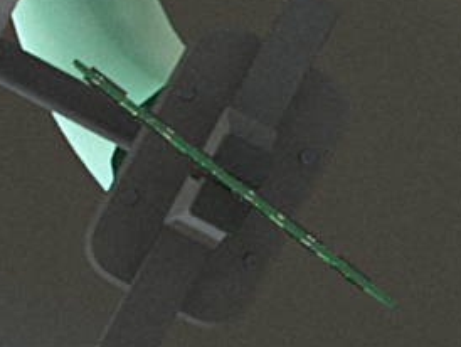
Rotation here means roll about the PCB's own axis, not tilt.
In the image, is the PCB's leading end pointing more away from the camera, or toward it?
toward

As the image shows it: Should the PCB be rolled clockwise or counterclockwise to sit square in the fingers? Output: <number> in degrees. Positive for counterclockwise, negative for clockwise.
9

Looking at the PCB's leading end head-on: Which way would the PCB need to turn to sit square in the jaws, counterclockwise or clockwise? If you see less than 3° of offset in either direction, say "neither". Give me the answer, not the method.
counterclockwise
